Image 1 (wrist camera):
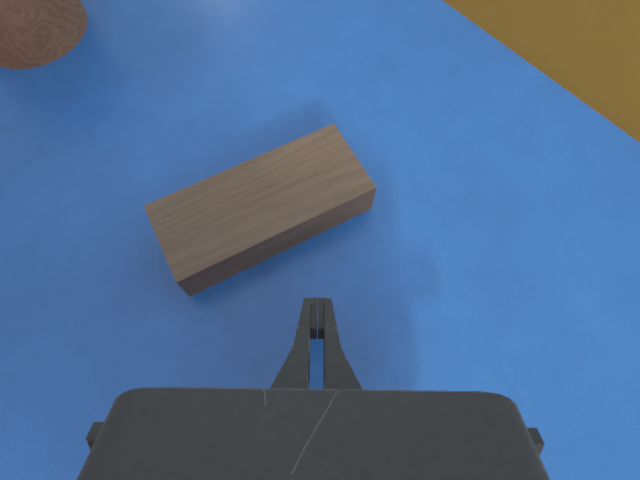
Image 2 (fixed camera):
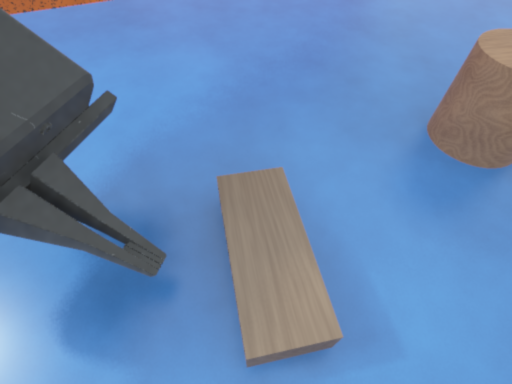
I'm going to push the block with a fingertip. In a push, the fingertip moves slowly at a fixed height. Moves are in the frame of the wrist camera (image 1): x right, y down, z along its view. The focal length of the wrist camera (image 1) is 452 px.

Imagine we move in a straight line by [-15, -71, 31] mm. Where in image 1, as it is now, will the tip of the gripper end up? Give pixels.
[286, 140]

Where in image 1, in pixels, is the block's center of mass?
[263, 207]

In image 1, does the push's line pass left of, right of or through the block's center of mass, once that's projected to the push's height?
Right of it

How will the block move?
It slides, and turns counterclockwise by about 45° (seen from above).
